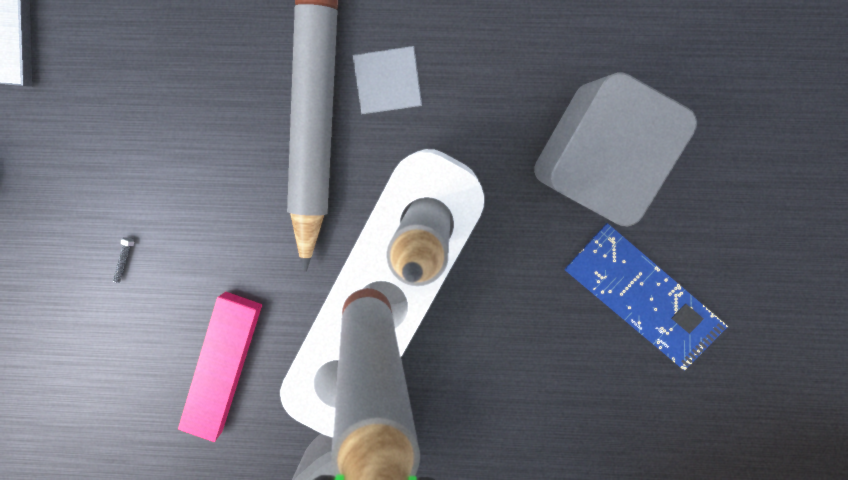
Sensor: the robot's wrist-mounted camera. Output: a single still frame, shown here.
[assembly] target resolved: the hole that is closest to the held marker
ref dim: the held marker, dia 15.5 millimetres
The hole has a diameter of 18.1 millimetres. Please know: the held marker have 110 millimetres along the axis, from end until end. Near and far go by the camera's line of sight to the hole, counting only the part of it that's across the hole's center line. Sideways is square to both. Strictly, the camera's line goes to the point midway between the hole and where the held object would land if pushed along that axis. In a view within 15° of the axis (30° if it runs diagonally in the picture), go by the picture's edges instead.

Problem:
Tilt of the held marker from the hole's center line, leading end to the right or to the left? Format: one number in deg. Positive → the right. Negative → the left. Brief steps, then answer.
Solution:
Leading end at (366, 311)
50 mm back along its center line: (370, 375)
If it were straight, that would be at (336, 373)
The difference has a component of 32.2 px to the right
At about 4.28 px/mm, that's 32.2 / 4.28 = 7.5 mm
Its rear end leans asin(7.5 / 50) = 9° that way, so its leading end points to the left
Answer: -9
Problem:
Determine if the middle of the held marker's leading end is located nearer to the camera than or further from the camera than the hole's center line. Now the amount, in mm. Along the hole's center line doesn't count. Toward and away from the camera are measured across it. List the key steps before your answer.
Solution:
Leading end at (366, 311), hole at (381, 306)
Gap along the axis ≈ 15.8 mm
Pushed straight in, it lands at (373, 297)
Its miss has a component of 4.6 px nearer to the camera
Scale that way ≈ 2.83 px/mm
Offset = 4.6 / 2.83 = 1.6 mm
Answer: 1.6 mm nearer
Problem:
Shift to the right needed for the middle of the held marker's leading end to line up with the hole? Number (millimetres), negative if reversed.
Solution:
3.9
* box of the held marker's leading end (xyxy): [345, 290, 388, 331]
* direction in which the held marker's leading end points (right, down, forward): [-0.11, -0.18, 0.98]
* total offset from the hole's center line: 4.2 mm
